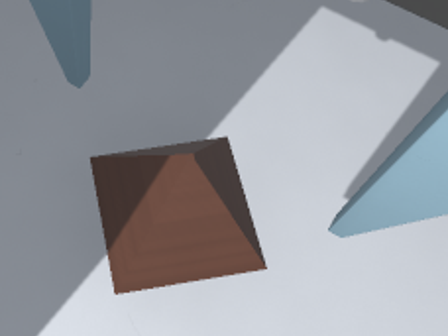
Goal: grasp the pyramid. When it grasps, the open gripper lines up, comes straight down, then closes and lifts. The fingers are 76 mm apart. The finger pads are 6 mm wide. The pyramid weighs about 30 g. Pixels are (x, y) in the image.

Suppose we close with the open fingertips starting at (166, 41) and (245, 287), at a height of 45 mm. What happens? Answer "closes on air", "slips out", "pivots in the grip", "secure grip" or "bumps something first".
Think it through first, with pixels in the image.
Way in: clear.
Between the pads: nothing. They close 7 mm short of it.
Answer: closes on air
